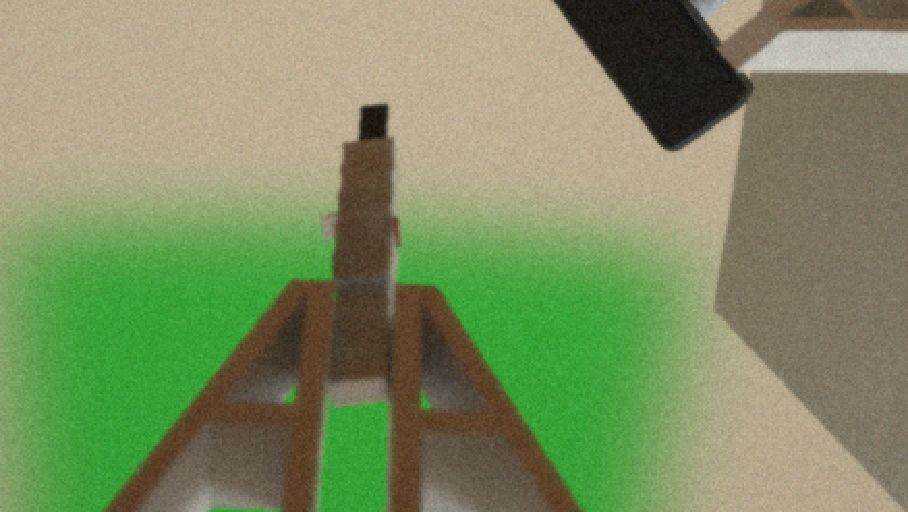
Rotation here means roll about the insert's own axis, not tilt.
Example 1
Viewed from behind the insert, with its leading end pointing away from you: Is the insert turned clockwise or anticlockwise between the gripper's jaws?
anticlockwise
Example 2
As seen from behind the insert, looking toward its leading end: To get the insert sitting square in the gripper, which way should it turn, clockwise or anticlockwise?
clockwise
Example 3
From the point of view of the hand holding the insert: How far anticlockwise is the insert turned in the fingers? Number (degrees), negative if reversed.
11
